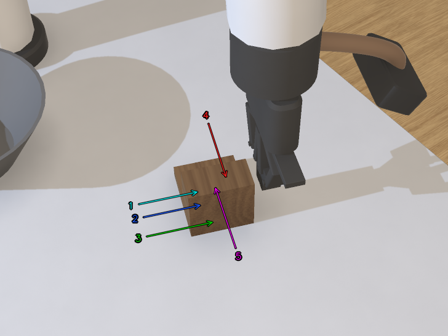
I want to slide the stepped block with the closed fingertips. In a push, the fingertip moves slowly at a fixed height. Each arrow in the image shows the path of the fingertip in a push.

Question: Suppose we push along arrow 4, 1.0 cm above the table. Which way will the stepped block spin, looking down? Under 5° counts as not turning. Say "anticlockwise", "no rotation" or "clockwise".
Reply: clockwise
